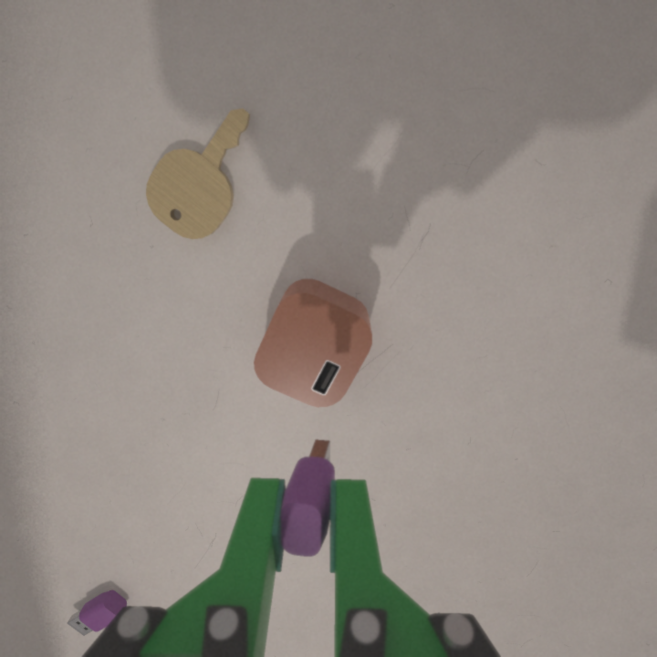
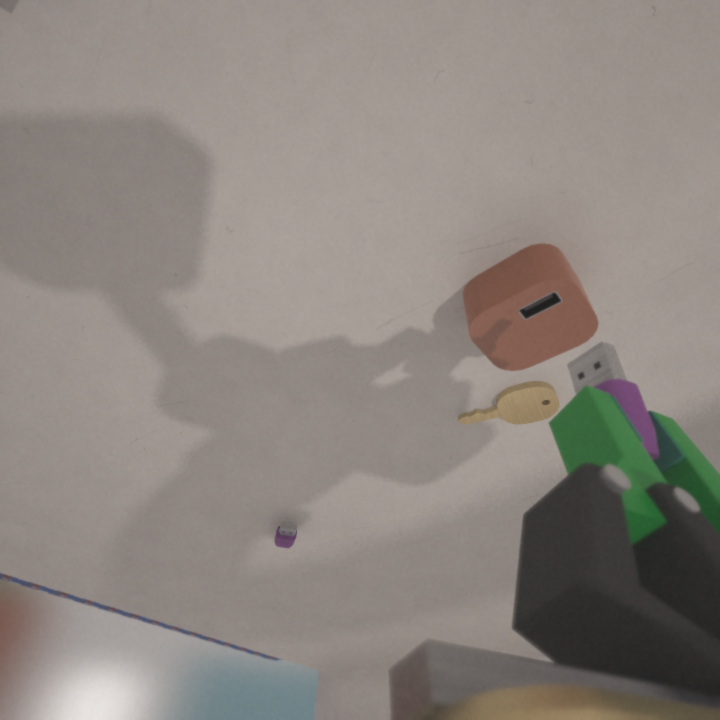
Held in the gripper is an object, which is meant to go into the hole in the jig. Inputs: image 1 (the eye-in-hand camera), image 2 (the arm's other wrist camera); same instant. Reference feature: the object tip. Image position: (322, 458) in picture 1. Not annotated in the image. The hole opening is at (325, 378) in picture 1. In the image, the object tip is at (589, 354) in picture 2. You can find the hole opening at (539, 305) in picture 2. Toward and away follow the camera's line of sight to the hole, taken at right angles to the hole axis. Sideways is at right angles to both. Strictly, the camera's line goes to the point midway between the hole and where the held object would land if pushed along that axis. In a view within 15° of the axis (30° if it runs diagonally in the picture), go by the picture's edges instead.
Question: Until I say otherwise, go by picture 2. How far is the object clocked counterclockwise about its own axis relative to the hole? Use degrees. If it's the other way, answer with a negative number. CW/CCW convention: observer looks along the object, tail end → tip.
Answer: +26

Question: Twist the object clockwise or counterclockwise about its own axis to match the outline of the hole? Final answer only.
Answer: Clockwise

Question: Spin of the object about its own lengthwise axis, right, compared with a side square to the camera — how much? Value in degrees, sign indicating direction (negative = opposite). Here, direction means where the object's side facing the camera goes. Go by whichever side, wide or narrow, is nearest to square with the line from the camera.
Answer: -35

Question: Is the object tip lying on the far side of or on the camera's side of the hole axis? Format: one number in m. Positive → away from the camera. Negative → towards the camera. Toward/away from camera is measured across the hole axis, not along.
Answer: -0.006

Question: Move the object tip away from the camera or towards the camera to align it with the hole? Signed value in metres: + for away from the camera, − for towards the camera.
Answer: +0.006

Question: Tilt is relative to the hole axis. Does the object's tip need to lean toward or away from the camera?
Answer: It needs to lean away from the camera.

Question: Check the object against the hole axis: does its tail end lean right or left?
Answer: Left

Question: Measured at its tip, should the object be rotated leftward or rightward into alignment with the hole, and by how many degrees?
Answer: Leftward, 3°
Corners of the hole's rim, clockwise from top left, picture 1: (326, 360), (340, 366), (324, 394), (311, 389)
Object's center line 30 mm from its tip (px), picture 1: (300, 529)
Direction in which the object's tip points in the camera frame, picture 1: [0.14, -0.21, 0.97]
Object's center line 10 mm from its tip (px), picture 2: (600, 387)
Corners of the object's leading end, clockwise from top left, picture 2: (566, 364), (601, 340), (614, 344), (578, 367)
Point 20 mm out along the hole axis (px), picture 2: (554, 348)
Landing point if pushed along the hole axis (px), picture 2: (559, 283)
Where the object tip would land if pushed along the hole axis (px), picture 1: (327, 402)

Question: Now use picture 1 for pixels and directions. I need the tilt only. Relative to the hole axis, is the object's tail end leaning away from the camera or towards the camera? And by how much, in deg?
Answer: Towards, 7°
